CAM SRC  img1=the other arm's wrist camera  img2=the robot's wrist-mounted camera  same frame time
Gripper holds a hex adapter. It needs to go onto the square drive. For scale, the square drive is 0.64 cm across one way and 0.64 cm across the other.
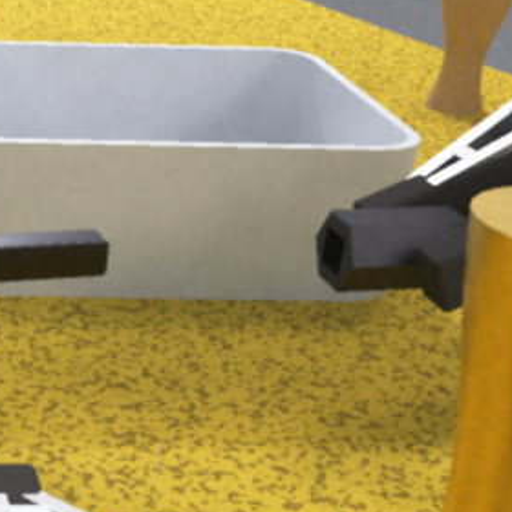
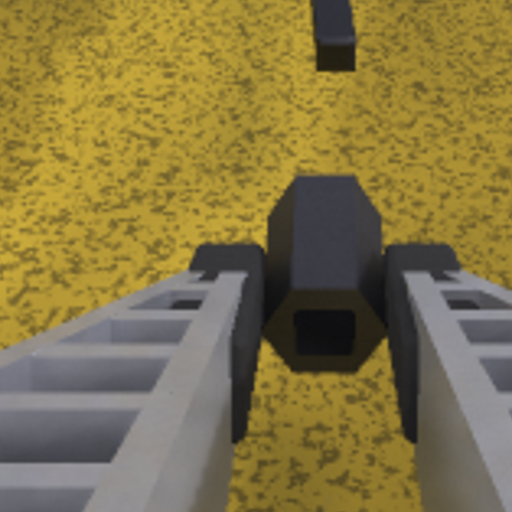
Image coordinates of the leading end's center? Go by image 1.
[332, 251]
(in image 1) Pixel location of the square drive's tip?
[103, 252]
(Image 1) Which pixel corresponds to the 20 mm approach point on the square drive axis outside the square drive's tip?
[213, 245]
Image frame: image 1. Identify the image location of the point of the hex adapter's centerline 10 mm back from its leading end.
[385, 249]
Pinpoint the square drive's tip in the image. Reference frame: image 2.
[336, 57]
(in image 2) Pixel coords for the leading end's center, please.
[324, 214]
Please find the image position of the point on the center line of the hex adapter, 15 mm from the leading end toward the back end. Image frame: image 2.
[324, 289]
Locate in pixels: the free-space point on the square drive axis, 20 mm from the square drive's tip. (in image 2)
[344, 123]
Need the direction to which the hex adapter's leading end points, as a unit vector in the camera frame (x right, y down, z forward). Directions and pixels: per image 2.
[0.00, -0.55, 0.84]
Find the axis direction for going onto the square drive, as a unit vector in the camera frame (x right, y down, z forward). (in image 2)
[-0.05, -0.54, 0.84]
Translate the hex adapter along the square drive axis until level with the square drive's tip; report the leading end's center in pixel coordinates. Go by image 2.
[312, 61]
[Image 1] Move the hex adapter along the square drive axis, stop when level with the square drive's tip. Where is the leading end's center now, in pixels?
[110, 264]
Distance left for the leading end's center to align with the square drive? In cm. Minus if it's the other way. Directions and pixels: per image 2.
-0.39
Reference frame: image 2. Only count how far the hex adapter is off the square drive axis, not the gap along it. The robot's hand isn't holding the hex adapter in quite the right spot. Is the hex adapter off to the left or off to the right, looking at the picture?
It's off to the left.
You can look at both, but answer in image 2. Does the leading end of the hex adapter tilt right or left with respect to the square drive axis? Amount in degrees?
3° right
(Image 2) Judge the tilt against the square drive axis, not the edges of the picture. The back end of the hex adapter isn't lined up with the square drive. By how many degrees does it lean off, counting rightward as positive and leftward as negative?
-3°
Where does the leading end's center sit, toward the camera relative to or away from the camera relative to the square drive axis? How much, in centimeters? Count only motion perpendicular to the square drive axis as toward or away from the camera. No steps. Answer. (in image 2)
0.04 cm away
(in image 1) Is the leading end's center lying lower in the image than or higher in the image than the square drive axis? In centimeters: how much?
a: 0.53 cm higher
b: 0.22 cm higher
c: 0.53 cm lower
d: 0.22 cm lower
d
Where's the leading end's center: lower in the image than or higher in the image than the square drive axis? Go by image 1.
lower
